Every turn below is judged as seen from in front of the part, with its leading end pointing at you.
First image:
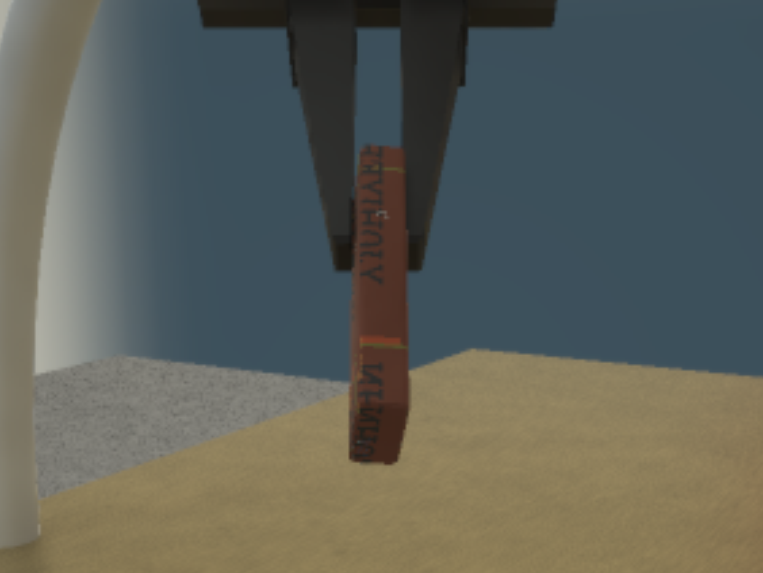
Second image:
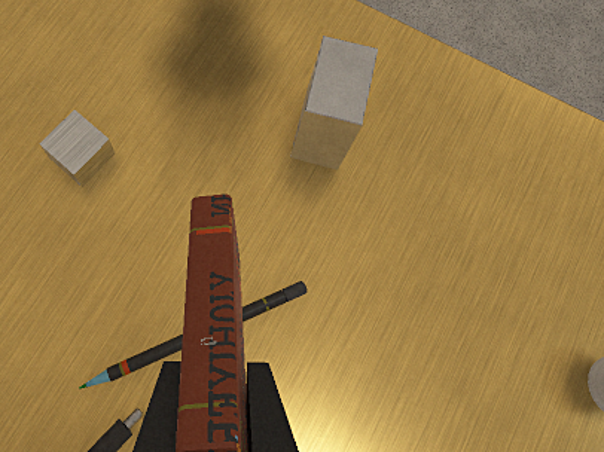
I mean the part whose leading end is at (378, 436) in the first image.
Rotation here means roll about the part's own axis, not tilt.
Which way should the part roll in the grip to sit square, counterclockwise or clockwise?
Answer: Counterclockwise
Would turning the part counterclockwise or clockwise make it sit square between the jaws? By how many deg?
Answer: Counterclockwise, 7°
